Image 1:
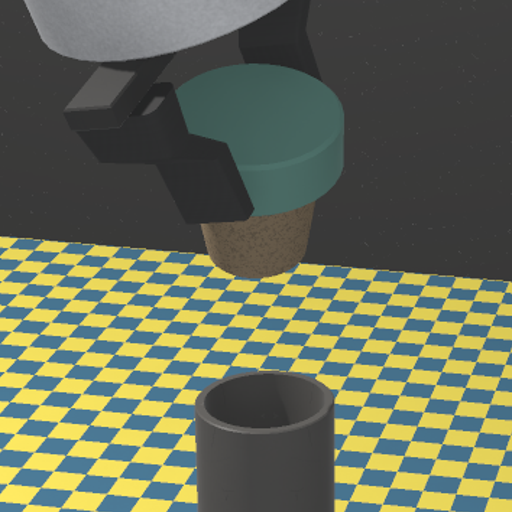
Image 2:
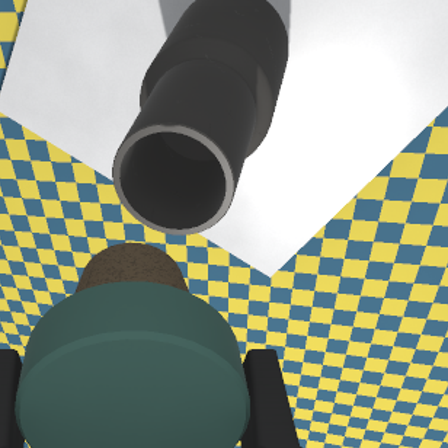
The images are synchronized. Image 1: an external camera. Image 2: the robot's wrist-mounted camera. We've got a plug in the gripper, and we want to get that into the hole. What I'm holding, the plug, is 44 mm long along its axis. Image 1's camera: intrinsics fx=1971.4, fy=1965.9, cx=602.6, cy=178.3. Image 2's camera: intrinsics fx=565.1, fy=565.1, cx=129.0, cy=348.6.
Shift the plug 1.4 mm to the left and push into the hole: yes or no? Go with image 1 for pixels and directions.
No. That move goes the wrong way. Swing the plug's back end 18° away from the viewer, pivoting on its leading end. Move the plug 1.4 mm to the right. Then push it straight in.
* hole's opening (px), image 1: [264, 400]
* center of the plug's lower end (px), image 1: [257, 246]
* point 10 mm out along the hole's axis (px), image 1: [264, 367]
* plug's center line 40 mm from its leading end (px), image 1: [253, 124]
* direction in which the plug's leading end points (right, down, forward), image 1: [-0.08, 0.79, 0.61]
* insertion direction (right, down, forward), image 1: [-0.05, 0.94, 0.35]
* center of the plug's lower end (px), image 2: [131, 286]
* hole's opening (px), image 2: [171, 184]
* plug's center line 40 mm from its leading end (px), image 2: [132, 408]
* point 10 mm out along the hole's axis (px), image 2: [163, 202]
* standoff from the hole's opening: 45.4 mm
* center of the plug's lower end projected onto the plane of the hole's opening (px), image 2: [174, 187]
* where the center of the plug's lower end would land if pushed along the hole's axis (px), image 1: [259, 401]
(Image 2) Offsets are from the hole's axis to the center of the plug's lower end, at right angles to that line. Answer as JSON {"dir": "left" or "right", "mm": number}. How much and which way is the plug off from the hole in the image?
{"dir": "right", "mm": 1.2}
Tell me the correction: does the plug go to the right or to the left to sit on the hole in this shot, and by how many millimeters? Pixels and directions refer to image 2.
To the left, 1.2 millimeters
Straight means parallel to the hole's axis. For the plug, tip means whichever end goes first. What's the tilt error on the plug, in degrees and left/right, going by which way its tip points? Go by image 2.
14° left
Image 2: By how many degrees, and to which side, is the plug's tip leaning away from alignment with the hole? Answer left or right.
14 degrees, left
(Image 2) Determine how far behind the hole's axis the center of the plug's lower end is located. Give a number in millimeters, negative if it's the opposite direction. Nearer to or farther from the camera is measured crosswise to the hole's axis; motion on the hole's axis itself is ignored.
+0.8
